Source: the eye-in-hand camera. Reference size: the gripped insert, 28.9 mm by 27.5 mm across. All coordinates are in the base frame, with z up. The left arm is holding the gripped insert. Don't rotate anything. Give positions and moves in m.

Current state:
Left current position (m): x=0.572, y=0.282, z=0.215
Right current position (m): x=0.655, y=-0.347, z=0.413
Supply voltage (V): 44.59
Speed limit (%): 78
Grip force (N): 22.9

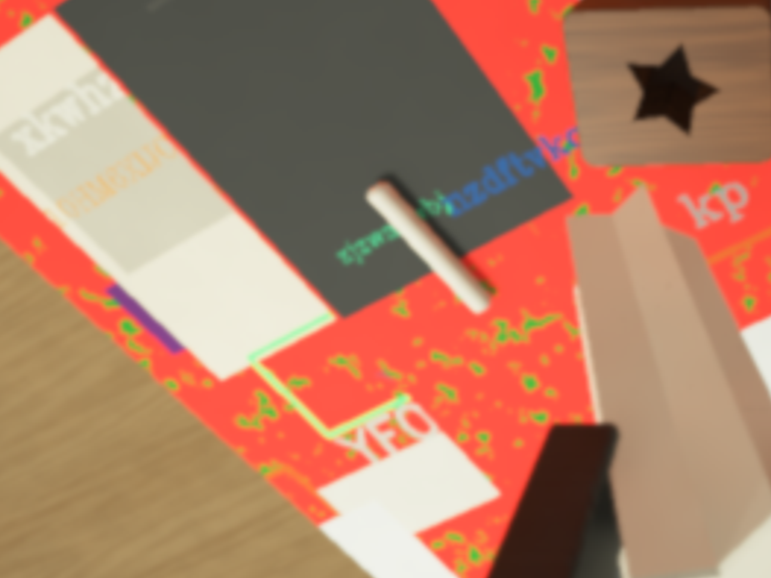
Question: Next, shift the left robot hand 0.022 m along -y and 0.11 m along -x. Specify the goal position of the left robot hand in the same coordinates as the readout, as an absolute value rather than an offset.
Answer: x=0.462, y=0.260, z=0.215
